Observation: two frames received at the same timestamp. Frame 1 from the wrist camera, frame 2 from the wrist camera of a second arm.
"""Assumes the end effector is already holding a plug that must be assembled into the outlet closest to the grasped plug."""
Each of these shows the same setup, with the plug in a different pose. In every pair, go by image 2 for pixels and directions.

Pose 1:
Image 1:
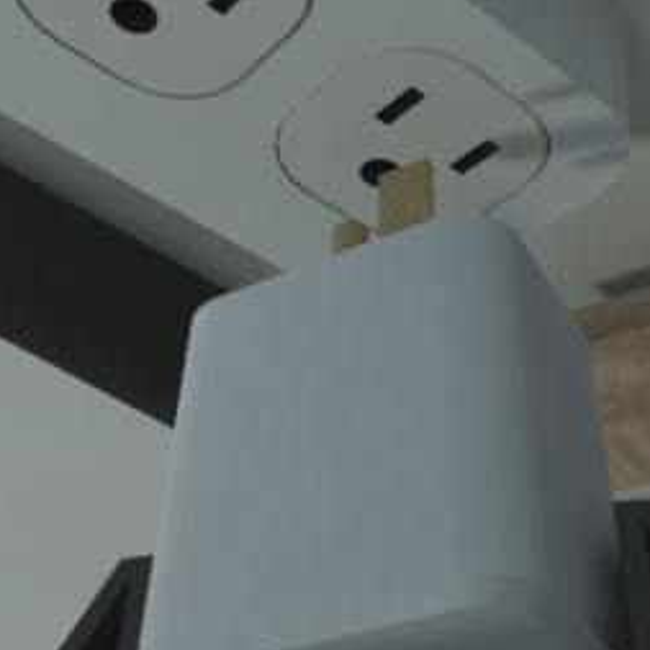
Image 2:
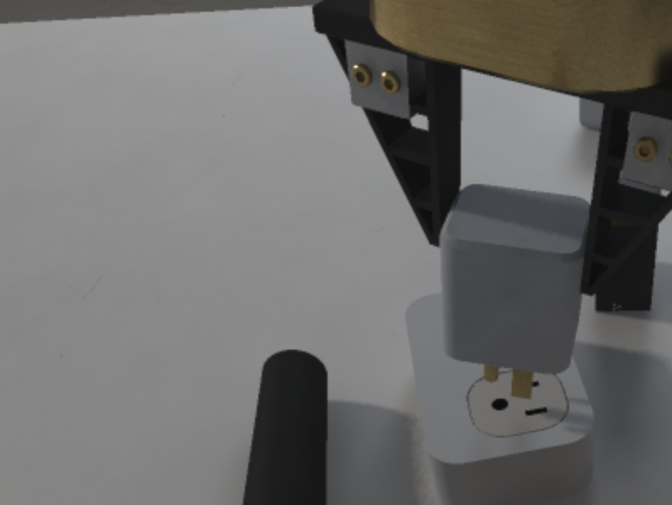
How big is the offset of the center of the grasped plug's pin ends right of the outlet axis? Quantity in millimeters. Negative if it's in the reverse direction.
-2.2
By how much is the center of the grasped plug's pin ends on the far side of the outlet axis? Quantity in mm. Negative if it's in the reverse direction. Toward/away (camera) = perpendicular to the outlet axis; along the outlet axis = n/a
-0.1
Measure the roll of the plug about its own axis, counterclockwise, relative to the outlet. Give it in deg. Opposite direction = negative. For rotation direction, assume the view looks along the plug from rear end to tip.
-21

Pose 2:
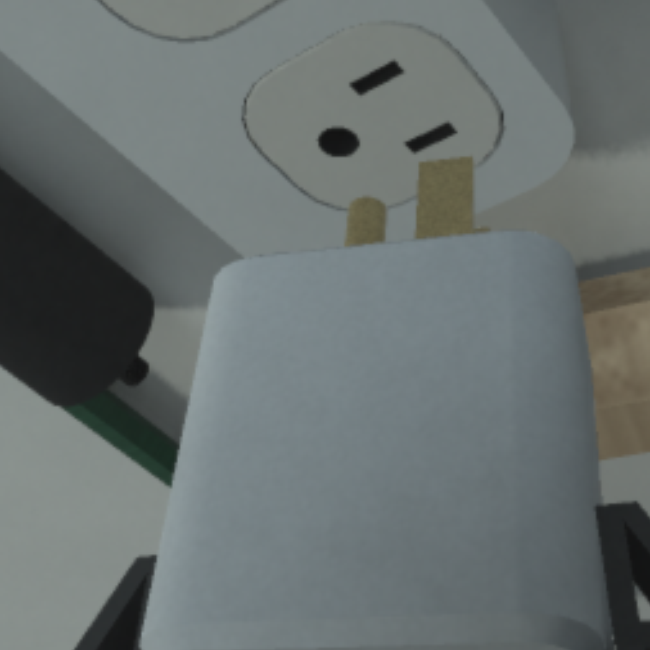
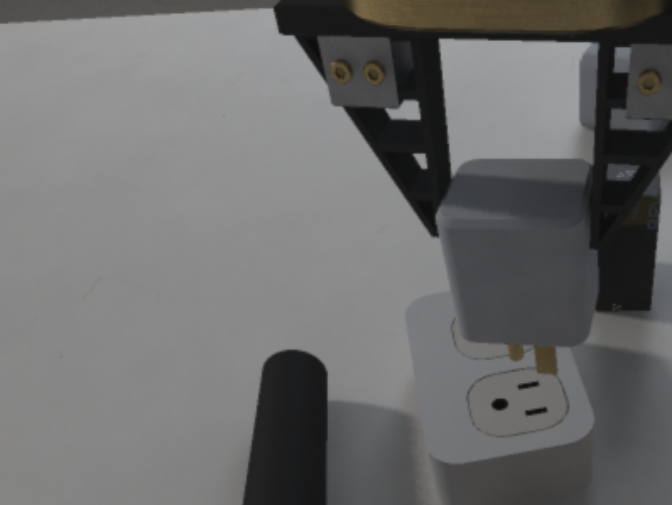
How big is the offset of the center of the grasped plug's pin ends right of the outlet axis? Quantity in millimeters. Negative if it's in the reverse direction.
6.7
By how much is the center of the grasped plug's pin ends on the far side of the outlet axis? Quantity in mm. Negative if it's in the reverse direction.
0.6
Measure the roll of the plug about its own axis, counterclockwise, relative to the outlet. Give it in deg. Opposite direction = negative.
-22

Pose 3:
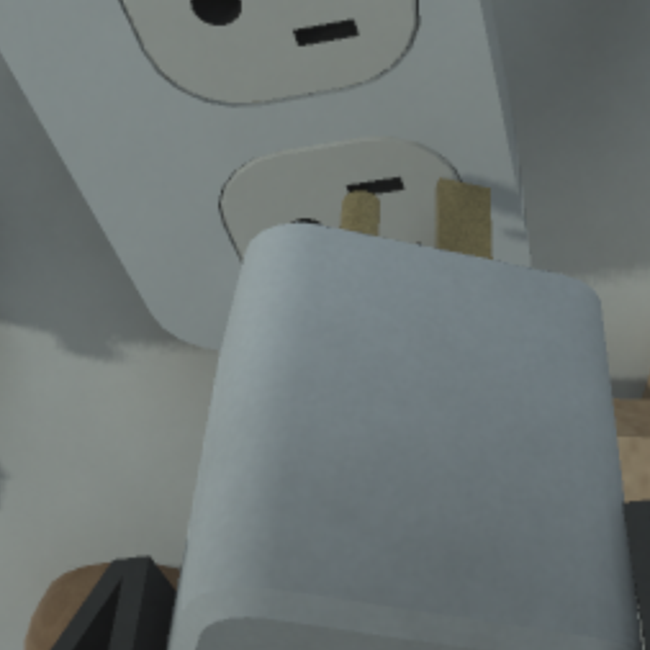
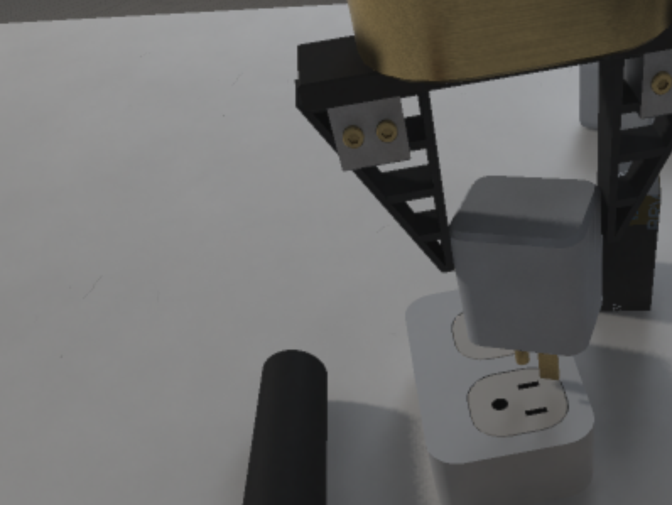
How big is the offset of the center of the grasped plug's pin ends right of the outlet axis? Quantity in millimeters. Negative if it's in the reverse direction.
8.3
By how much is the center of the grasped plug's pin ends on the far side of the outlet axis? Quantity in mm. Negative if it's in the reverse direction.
9.7
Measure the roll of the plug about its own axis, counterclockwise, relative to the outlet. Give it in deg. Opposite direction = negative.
-27

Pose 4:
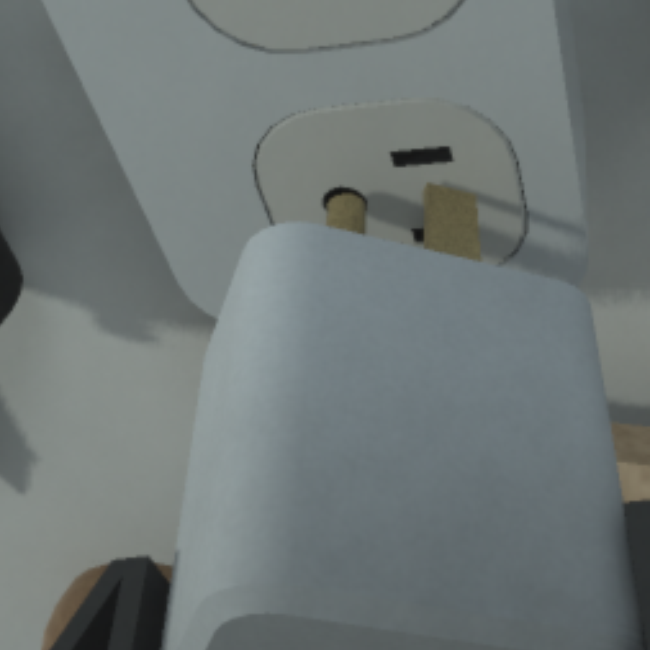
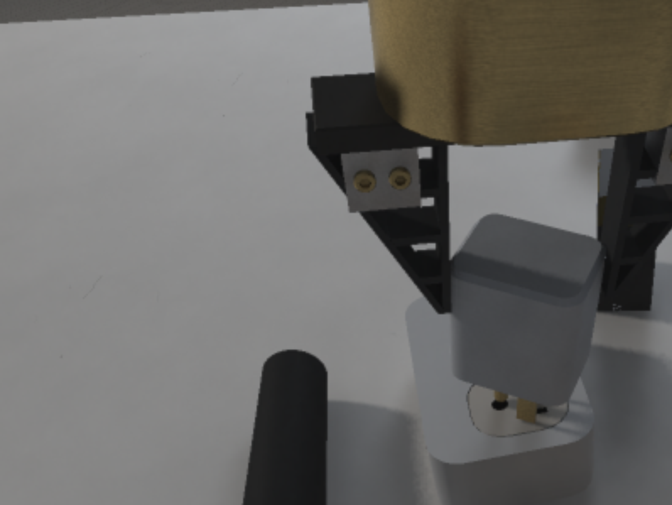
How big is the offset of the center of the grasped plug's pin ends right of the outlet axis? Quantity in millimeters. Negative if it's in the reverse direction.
0.2
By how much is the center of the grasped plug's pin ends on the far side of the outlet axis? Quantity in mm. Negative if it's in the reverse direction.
-1.7
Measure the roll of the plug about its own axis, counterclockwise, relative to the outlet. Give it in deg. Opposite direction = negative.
-31

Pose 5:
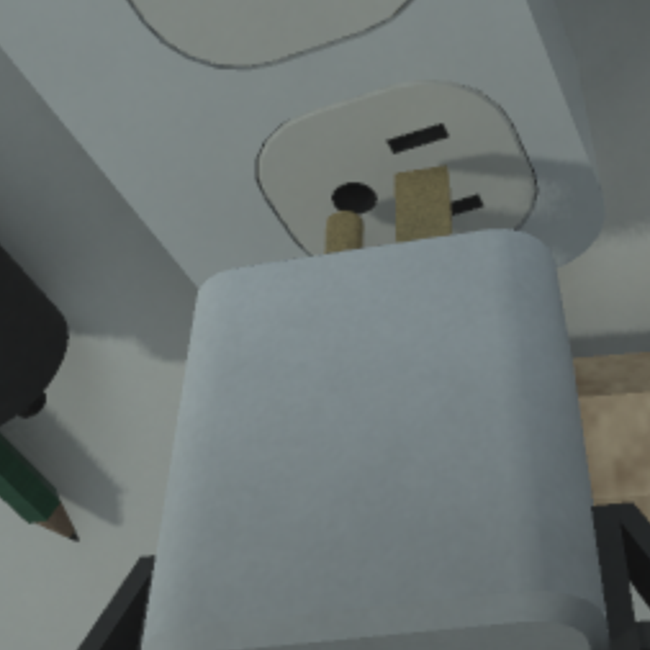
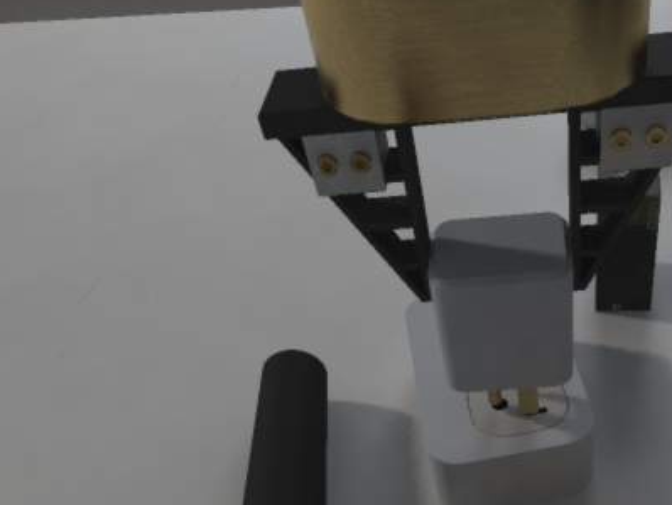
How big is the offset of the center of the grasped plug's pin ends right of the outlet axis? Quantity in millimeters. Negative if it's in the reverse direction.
-1.4
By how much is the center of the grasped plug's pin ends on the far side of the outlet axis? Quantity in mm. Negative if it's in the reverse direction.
-2.0
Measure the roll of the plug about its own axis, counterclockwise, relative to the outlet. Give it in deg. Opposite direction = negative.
-10
